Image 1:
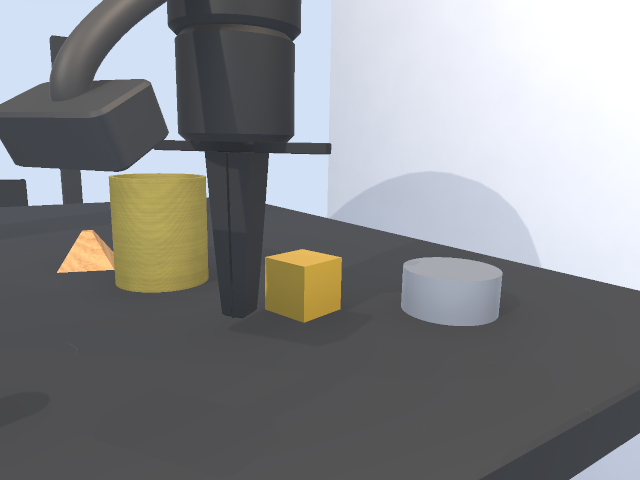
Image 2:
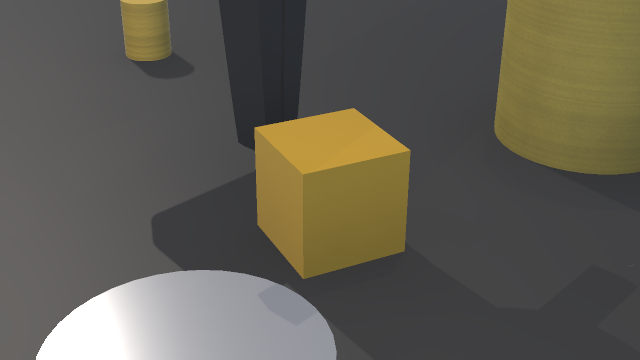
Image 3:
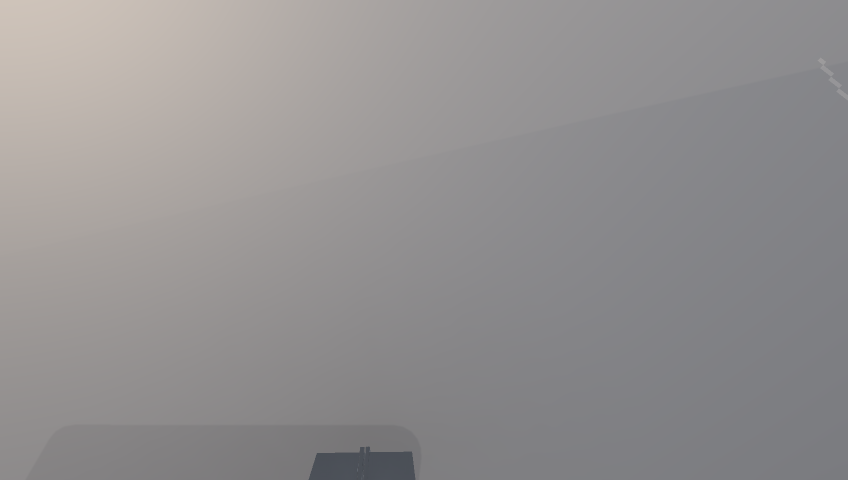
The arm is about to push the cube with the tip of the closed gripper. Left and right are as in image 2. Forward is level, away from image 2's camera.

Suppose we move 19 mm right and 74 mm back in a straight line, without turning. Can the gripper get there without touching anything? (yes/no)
no
